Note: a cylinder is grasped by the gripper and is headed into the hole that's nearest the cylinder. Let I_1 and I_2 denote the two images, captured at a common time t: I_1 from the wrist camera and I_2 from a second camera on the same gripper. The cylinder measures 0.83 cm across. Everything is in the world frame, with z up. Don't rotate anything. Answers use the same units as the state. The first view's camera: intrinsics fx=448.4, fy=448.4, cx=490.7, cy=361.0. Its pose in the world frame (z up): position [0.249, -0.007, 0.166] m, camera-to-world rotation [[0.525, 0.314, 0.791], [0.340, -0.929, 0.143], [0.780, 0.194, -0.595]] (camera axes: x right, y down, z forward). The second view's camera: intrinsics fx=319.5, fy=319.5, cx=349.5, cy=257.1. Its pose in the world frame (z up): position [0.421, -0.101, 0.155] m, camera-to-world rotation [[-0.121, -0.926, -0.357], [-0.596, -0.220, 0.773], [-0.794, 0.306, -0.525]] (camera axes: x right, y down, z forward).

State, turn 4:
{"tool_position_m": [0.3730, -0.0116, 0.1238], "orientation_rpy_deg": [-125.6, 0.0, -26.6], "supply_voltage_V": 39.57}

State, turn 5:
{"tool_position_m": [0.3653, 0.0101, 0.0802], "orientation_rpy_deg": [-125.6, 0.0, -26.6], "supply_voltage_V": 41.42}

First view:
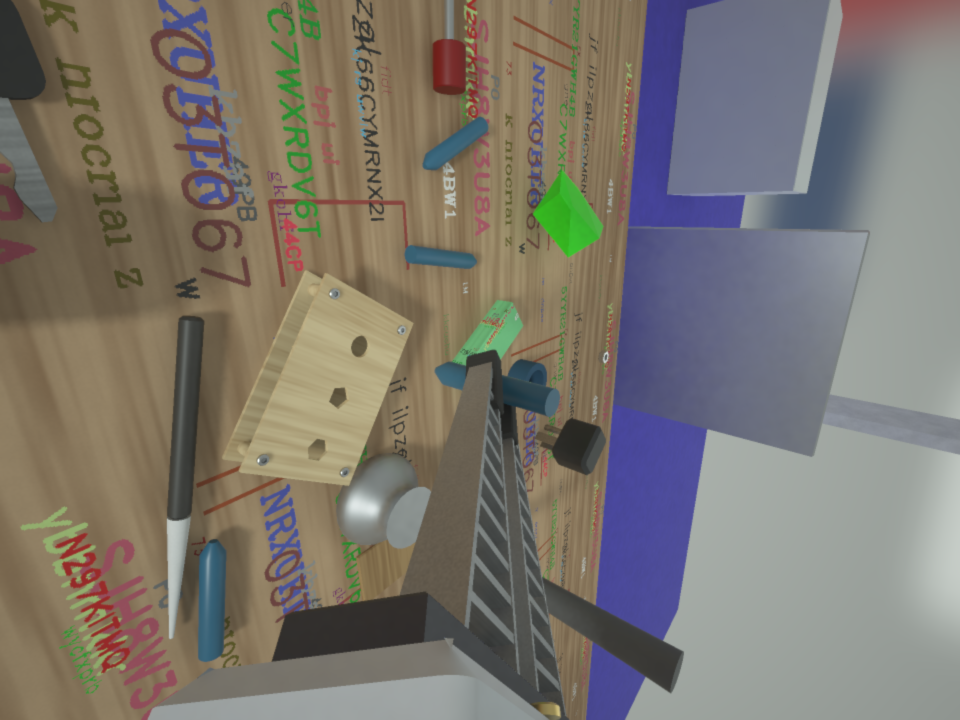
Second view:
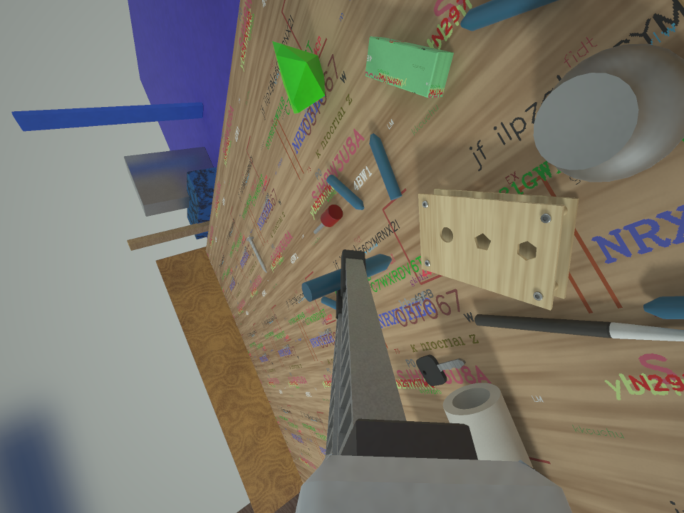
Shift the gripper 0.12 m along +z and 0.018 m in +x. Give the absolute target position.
[0.3833, 0.0101, 0.2002]

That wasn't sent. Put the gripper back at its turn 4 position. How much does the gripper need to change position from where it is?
[0.0077, -0.0217, 0.0436]

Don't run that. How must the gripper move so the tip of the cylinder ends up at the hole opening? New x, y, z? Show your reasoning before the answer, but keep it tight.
Now at [0.3653, 0.0101, 0.0802]
Move by [-0.0003, 0.0005, -0.0438]
x: 0.3653 - 0.0003 = 0.3650
y: 0.0101 + 0.0005 = 0.0106
z: 0.0802 - 0.0438 = 0.0364
=> [0.3650, 0.0106, 0.0364]
